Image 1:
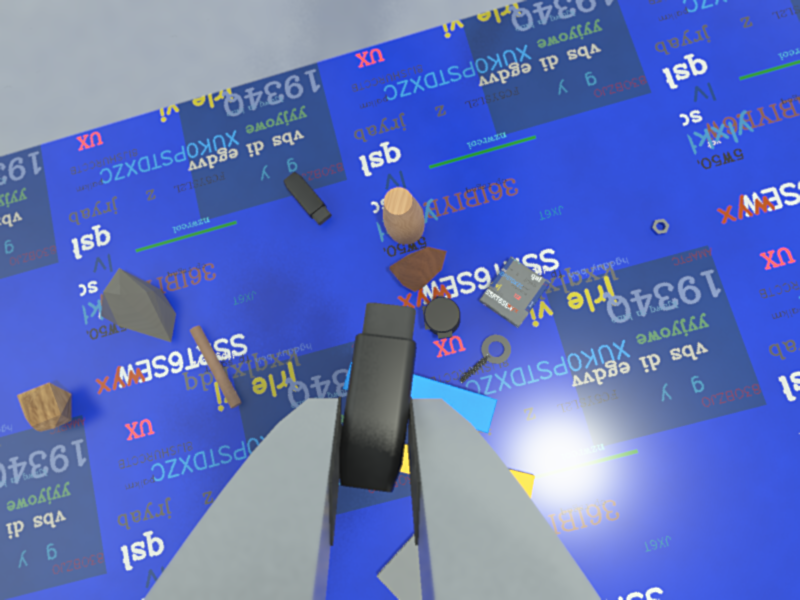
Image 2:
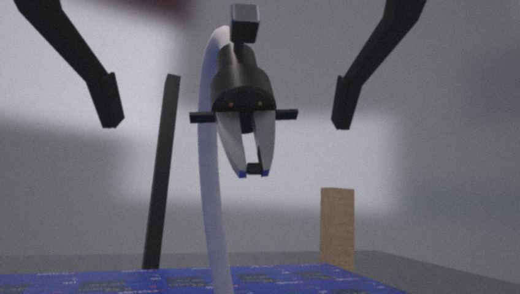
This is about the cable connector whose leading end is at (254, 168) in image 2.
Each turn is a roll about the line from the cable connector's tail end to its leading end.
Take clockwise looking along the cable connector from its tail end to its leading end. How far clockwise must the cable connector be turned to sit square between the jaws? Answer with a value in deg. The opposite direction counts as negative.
4.0
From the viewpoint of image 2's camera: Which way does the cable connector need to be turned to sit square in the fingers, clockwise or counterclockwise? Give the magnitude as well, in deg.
counterclockwise, 4.0°
